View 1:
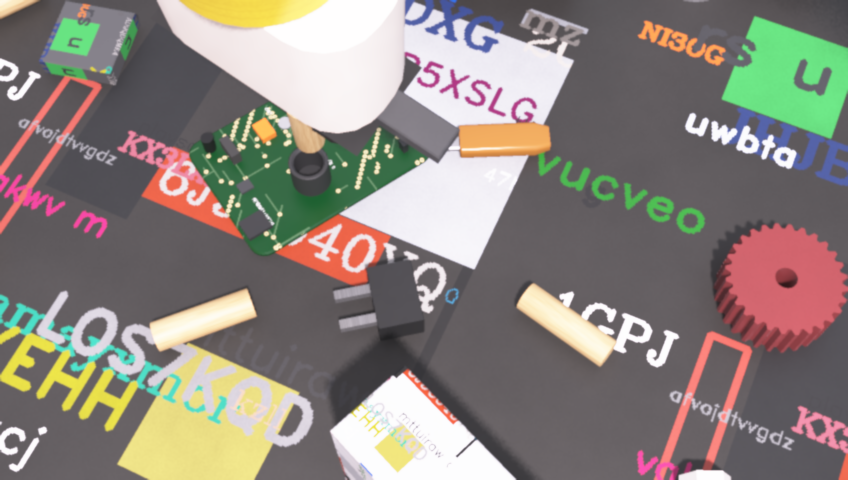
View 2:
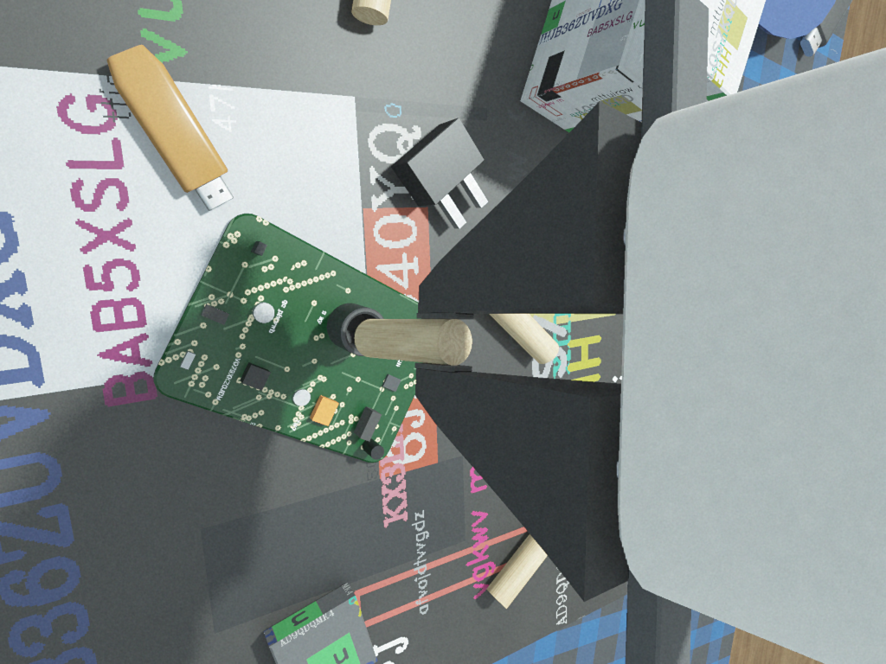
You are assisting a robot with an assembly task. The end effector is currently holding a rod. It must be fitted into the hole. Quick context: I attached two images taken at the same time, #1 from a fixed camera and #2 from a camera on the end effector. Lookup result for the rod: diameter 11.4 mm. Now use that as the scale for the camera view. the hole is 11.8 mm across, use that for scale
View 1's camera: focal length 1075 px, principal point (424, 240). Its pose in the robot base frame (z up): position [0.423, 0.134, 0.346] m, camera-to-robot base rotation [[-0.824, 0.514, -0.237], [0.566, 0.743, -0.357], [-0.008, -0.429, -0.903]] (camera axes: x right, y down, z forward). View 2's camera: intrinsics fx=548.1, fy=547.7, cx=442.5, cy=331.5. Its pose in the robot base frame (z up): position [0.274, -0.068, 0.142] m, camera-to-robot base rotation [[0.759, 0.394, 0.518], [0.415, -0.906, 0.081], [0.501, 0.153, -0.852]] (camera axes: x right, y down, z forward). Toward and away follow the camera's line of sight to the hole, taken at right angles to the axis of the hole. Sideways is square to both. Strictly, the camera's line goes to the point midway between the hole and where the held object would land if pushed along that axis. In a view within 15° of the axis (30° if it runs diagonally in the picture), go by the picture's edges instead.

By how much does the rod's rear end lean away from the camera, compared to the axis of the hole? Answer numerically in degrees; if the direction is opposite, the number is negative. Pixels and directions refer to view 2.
+6
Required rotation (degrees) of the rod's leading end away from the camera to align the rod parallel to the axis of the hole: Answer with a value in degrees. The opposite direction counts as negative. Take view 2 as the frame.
+6
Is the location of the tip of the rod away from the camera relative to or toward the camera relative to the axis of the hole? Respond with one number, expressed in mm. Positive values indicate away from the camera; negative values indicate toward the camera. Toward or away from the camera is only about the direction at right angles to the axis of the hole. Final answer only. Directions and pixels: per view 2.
-3.1
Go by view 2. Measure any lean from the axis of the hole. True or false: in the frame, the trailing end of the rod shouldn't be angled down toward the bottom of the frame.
False
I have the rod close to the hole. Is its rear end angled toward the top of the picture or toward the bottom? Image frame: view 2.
Top
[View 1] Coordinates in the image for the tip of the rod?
(310, 138)
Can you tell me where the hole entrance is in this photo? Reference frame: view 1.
(308, 161)
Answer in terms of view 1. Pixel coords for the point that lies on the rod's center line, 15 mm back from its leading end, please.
(306, 125)
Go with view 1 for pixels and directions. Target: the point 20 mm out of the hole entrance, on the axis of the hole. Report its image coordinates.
(302, 135)
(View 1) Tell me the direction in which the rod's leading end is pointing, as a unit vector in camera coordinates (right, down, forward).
[-0.02, 0.23, 0.97]
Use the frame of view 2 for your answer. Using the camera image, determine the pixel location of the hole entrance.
(364, 332)
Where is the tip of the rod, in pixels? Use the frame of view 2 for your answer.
(371, 338)
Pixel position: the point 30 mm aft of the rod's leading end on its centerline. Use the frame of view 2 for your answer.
(434, 341)
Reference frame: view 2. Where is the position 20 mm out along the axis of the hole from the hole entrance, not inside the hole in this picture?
(391, 343)
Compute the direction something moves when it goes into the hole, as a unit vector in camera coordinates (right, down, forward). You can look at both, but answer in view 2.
[-0.50, -0.15, 0.85]
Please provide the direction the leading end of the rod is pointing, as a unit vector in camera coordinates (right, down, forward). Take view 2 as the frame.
[-0.64, -0.02, 0.77]
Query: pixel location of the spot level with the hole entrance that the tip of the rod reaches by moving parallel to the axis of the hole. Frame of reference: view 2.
(355, 331)
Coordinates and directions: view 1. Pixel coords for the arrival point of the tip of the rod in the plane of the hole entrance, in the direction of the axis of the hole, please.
(313, 155)
